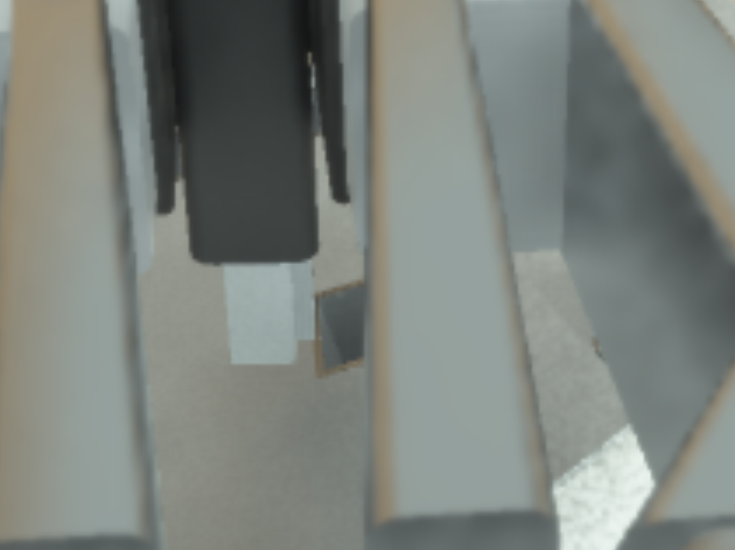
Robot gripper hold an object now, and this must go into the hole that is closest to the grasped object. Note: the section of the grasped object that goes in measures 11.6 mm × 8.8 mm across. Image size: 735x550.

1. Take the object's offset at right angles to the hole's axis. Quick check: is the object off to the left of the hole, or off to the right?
It's off to the left.

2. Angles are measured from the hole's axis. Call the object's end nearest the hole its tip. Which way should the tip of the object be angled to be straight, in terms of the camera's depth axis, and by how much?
Toward the camera, 7°

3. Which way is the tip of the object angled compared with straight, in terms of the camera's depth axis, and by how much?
Away from the camera, 7°

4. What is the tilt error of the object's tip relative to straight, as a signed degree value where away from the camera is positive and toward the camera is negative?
+7°

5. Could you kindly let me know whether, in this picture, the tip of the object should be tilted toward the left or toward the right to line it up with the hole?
The tip should be tilted toward the right.

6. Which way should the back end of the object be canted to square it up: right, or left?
It should be canted left.

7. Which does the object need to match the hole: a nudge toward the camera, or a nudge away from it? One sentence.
It needs a nudge away from the camera.

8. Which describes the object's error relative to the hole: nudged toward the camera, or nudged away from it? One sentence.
It's nudged toward the camera.
